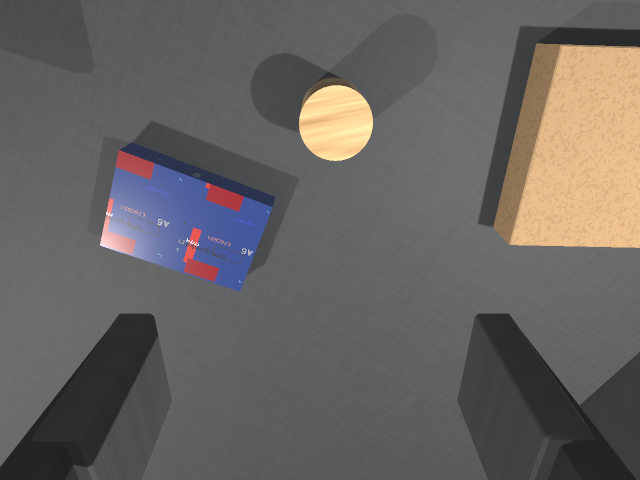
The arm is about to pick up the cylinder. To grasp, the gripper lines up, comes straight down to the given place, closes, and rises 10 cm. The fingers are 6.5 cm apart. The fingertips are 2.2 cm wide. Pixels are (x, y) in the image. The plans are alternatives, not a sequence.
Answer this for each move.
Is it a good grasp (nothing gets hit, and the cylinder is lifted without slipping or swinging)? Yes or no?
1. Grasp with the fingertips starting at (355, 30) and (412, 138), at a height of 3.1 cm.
No
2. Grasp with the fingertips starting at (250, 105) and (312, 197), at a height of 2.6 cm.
No
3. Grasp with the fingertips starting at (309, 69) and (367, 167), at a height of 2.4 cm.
Yes
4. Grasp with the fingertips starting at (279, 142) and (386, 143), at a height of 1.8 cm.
Yes
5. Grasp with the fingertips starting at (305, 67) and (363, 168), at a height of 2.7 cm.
Yes
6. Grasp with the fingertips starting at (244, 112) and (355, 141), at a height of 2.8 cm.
No
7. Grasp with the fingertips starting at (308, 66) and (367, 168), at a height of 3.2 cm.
Yes
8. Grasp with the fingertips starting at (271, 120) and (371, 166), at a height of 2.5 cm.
Yes
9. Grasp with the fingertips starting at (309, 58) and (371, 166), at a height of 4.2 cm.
Yes
